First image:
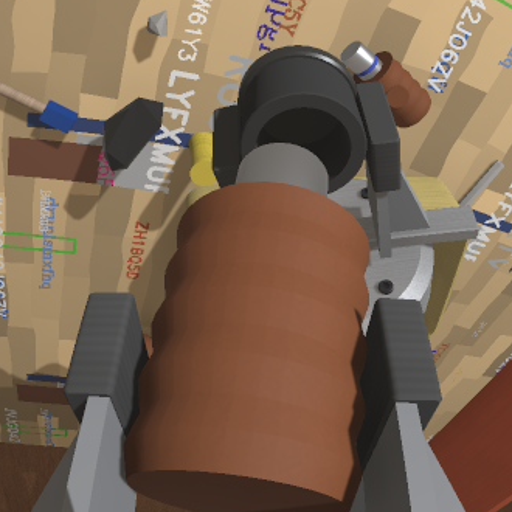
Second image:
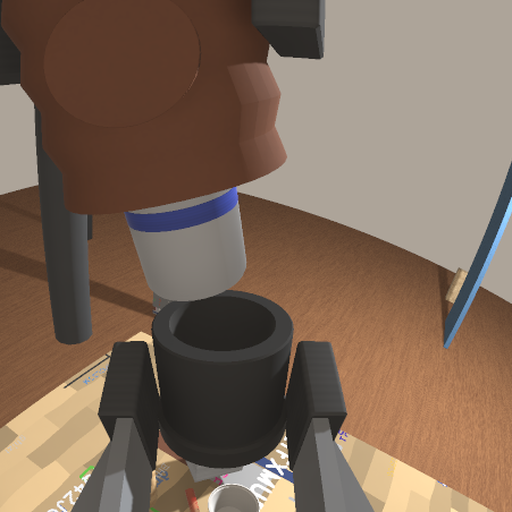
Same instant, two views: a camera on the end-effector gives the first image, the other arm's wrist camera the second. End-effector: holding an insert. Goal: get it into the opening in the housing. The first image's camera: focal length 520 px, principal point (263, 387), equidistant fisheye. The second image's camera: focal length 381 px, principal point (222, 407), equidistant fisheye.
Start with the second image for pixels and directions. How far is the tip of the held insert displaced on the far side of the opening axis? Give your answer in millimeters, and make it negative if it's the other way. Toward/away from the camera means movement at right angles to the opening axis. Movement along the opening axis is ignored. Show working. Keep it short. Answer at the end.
The second image: tip at (197, 273), opening at (222, 320)
The first image: tip at (283, 175), opening at (303, 149)
Let g be the gap along the axis, d the offset away from the second image's camera, and s the offset to the right in the second image
s ≈ -4.9 mm
In the second image it looks 9.4 mm out along the axis: 0.86 g + 0.51 d + 0.02 s = 9.4
In the first image it looks 5.4 mm out along the axis: 0.51 g - 0.86 d - 0.1 s = 5.4
Solving: g = 10.7 mm, d = 0.6 mm
Answer: 0.6

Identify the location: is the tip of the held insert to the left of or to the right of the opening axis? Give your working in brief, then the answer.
Tip at (197, 273), opening at (222, 320)
Gap along the axis ≈ 10.7 mm
Pushed straight in, it lands at (198, 319)
Its miss has a component of 23.5 px left
Scale that way ≈ 4.78 px/mm
Offset = 23.5 / 4.78 = 4.9 mm
Answer: Left

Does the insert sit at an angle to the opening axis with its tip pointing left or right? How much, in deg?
Right, 9°

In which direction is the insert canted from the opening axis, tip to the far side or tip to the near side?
Far side
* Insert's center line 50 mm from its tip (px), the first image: (253, 383)
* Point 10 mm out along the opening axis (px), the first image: (306, 171)
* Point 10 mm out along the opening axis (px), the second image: (222, 277)
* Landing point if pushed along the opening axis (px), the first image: (282, 151)
